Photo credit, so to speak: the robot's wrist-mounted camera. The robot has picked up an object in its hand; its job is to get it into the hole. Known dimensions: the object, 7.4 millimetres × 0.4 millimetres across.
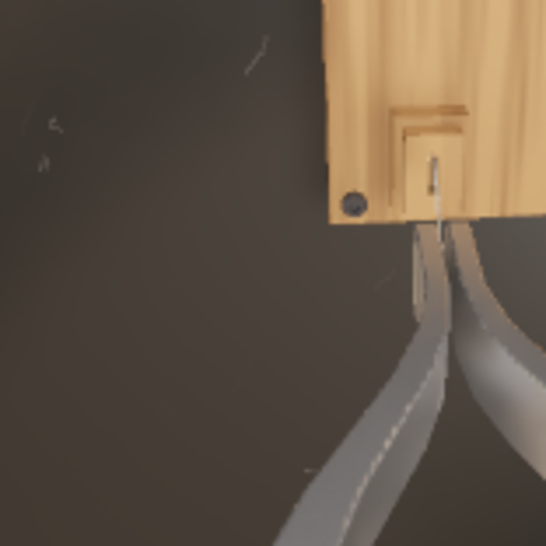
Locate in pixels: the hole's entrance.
(433, 176)
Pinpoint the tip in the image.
(435, 167)
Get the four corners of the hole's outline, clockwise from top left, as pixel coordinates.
(429, 158), (438, 157), (437, 194), (429, 195)
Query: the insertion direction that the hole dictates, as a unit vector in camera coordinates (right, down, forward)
[-0.01, -0.37, 0.93]
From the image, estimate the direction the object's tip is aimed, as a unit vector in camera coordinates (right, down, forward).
[0.08, -0.47, 0.88]
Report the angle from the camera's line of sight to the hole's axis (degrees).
28.0
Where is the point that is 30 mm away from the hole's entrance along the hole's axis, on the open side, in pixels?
(454, 251)
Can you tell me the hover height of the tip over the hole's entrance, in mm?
4.5
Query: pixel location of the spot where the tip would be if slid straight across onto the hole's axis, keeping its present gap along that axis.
(436, 186)
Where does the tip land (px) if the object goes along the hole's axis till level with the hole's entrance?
(432, 158)
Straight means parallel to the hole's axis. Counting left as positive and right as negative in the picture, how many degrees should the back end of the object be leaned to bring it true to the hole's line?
-6.7°
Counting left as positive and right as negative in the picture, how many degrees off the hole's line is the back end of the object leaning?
6.7°
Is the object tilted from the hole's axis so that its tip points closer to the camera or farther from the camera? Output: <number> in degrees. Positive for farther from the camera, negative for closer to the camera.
-4.8
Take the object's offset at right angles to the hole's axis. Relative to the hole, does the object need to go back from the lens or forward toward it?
Back from the lens, 4.2 mm.
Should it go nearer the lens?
No
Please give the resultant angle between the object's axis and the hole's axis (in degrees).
8.2
